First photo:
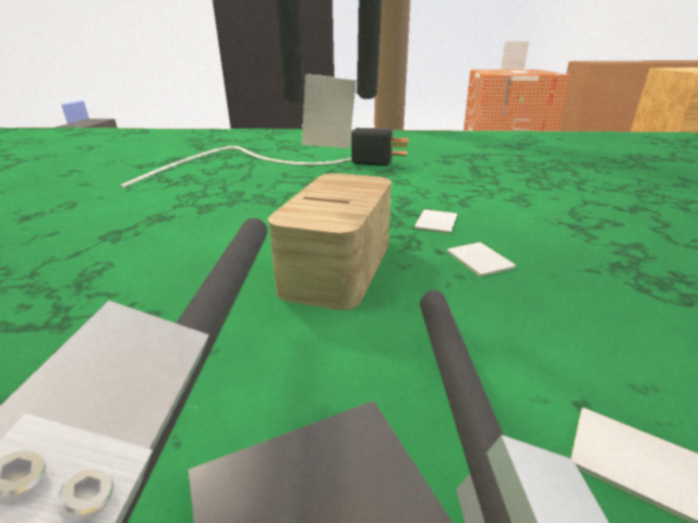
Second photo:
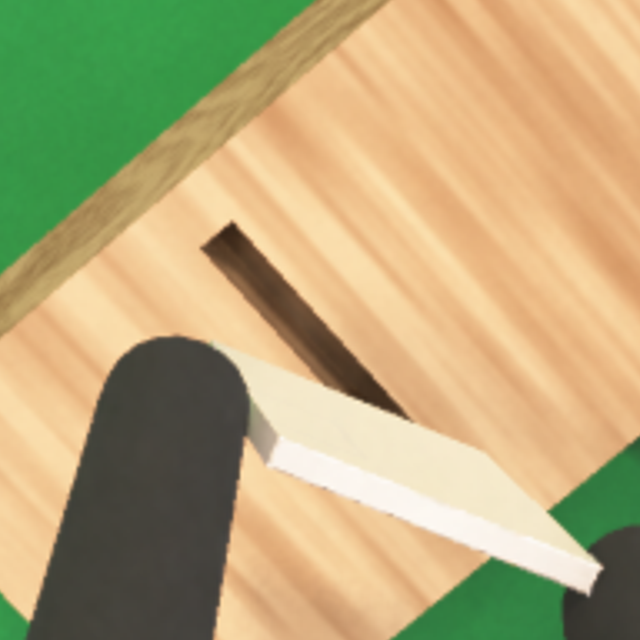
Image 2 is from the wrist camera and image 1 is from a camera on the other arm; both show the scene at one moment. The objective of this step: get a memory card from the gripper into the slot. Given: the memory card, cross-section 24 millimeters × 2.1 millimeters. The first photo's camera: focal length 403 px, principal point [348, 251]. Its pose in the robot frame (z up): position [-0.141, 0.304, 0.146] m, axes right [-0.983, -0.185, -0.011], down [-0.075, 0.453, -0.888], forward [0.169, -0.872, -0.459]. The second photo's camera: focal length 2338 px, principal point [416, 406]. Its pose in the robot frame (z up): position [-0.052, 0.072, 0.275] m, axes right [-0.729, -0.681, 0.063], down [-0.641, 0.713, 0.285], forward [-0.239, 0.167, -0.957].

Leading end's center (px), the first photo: [325, 146]
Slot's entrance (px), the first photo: [326, 200]
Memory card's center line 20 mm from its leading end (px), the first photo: [329, 104]
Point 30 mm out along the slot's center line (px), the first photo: [324, 142]
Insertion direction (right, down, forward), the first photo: [0.01, 0.89, 0.46]
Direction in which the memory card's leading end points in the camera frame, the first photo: [-0.10, 0.94, 0.33]
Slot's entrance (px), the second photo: [311, 340]
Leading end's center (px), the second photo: [343, 408]
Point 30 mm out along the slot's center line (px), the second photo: [319, 439]
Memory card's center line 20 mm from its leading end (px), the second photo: [399, 472]
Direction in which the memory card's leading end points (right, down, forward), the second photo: [-0.22, -0.22, 0.95]
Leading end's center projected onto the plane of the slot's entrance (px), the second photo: [333, 320]
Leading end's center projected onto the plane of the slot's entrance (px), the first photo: [327, 198]

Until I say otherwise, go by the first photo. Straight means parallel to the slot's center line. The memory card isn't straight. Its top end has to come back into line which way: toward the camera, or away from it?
toward

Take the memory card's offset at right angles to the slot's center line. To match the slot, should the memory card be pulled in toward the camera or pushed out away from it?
Pulled in

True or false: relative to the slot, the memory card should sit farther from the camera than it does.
False

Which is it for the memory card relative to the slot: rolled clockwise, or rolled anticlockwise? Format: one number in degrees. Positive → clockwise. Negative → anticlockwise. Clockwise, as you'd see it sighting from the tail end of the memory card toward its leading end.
-24

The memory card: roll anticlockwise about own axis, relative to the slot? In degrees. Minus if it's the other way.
+24

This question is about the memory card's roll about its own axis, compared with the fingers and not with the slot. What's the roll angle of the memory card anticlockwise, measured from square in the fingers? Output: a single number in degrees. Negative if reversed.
-2

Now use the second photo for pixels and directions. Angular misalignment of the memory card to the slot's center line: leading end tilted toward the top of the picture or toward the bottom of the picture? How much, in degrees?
3° down

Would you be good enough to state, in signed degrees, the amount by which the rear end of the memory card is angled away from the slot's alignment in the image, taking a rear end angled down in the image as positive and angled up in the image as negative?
-3°

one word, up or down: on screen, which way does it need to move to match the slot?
down

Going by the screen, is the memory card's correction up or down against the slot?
The correction is down on the screen.

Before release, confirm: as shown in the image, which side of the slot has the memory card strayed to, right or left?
Right

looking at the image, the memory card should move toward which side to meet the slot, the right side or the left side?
the left side
